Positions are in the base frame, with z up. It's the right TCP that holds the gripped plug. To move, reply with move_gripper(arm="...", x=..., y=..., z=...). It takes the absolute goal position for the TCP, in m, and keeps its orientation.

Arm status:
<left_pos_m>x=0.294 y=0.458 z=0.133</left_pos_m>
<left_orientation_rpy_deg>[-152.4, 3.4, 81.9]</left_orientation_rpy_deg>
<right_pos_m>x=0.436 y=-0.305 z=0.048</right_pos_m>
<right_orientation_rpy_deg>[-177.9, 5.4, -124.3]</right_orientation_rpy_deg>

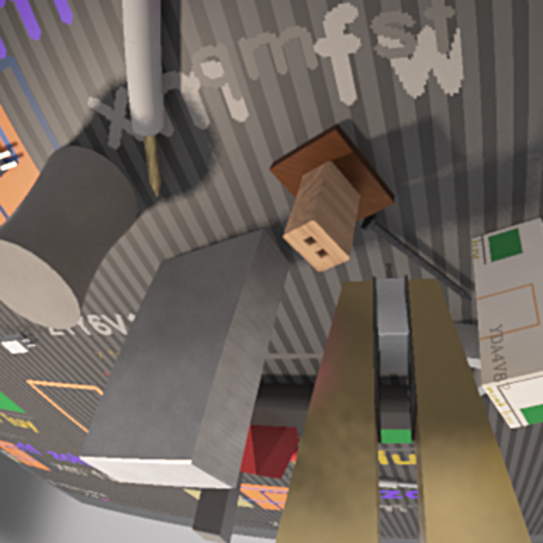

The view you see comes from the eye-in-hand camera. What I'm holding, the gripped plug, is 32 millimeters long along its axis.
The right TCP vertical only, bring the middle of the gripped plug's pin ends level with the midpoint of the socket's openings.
move_gripper(arm="right", x=0.436, y=-0.305, z=0.045)
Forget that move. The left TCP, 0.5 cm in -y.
move_gripper(arm="left", x=0.294, y=0.453, z=0.133)
